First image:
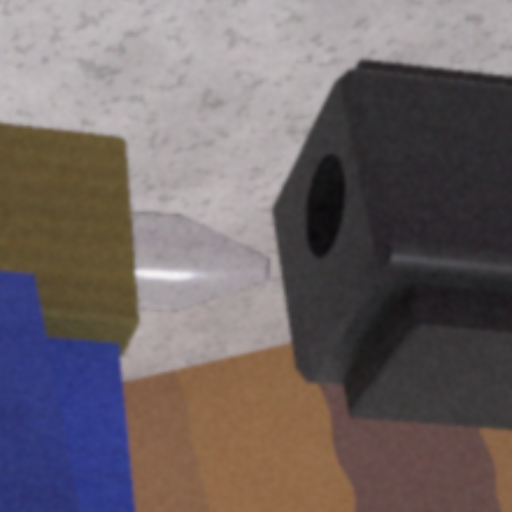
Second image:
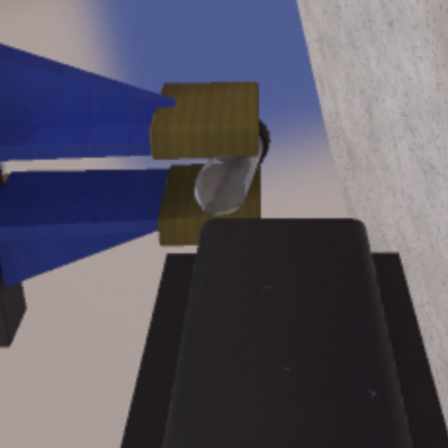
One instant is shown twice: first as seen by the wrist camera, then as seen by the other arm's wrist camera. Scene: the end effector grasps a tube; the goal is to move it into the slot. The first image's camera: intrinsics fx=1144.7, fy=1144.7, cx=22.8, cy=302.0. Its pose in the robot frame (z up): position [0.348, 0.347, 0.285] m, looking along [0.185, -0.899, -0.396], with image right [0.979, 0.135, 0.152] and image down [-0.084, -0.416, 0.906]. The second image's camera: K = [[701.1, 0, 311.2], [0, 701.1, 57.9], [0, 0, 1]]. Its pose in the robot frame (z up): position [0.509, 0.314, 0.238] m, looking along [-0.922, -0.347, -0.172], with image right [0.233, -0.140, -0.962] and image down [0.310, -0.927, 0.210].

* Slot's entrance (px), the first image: (324, 205)
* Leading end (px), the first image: (268, 269)
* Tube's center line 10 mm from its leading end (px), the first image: (169, 262)
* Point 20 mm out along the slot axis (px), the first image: (152, 188)
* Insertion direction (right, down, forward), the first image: [0.99, 0.09, 0.11]
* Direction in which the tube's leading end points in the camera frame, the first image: [0.99, 0.07, -0.09]
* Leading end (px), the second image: (211, 208)
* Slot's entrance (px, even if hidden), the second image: (287, 265)
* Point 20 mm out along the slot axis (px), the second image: (285, 203)
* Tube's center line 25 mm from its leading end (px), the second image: (232, 164)
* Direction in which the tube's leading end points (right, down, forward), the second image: [-0.05, 0.18, -0.98]
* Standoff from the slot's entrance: 10 mm
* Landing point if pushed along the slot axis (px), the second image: (206, 240)
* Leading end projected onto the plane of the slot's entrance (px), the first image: (361, 278)
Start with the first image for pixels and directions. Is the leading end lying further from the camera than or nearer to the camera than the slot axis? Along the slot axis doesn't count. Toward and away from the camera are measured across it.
Nearer
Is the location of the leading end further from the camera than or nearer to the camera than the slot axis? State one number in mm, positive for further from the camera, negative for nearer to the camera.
-13
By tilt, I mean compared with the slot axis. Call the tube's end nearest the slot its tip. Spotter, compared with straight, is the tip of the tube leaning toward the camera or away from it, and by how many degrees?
Toward the camera, 11.1°
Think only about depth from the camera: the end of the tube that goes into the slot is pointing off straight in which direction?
Toward the camera
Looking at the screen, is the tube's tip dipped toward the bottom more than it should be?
No
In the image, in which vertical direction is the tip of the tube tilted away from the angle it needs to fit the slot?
Up
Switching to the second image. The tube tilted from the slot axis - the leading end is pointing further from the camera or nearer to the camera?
Nearer
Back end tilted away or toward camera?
away
